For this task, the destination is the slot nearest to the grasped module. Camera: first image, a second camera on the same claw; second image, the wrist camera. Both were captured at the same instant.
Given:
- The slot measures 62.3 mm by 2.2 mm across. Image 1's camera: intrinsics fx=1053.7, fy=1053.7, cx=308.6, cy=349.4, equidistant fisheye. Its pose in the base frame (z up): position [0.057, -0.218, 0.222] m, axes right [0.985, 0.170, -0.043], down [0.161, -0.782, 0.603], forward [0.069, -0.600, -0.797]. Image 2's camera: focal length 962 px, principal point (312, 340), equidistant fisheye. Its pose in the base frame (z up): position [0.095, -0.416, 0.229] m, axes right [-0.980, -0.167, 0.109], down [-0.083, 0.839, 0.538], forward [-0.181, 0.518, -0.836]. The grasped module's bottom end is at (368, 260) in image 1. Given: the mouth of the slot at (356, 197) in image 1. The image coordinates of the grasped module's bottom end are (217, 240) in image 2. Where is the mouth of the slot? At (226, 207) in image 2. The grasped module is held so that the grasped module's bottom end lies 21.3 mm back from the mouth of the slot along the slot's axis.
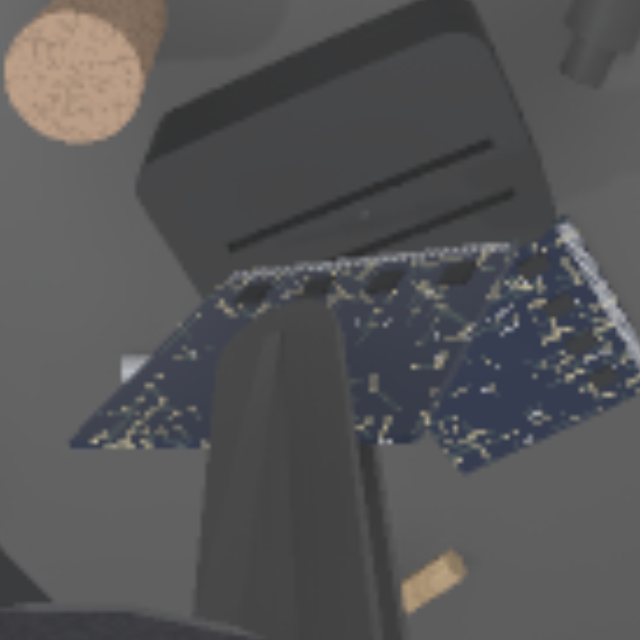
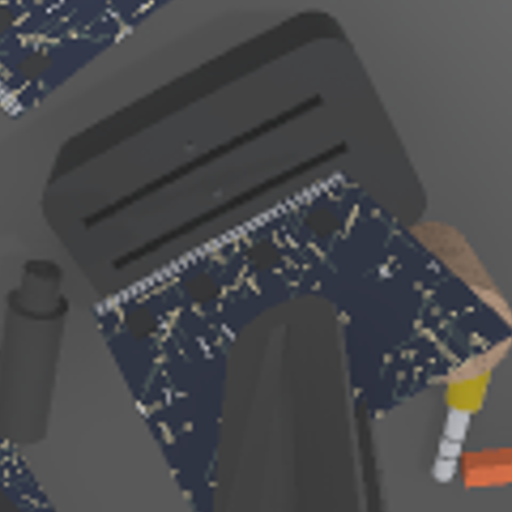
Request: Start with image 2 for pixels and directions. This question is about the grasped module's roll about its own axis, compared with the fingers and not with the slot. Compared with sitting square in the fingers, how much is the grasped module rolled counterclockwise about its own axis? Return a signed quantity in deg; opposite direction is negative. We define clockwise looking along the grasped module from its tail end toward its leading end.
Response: -6
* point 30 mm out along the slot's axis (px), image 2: (231, 268)
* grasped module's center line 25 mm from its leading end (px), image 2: (265, 300)
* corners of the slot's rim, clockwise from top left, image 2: (112, 262), (342, 143), (346, 151), (117, 269)
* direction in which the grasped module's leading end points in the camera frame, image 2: [-0.44, -0.55, 0.71]
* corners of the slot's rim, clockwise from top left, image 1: (227, 245), (488, 139), (492, 148), (232, 253)
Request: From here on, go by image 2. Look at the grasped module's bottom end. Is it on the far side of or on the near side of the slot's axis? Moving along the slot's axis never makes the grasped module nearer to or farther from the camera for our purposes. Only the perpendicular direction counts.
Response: near side
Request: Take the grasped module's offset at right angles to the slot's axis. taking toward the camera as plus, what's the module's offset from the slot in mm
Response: +2.4 mm
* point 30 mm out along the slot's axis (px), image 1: (355, 274)
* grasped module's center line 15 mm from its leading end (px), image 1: (341, 294)
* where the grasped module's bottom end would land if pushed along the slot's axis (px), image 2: (215, 199)
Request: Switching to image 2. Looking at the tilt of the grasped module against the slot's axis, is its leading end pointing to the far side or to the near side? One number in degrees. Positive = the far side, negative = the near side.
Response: -5
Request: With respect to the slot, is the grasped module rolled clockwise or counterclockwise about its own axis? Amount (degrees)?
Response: clockwise, 8 degrees
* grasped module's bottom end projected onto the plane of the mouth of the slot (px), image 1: (367, 207)
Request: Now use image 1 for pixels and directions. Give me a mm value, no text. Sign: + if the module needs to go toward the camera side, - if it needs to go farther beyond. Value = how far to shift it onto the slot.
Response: 2.4
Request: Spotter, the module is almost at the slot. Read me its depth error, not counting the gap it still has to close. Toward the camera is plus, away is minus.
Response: -2.4 mm
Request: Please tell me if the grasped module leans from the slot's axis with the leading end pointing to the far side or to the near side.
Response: far side
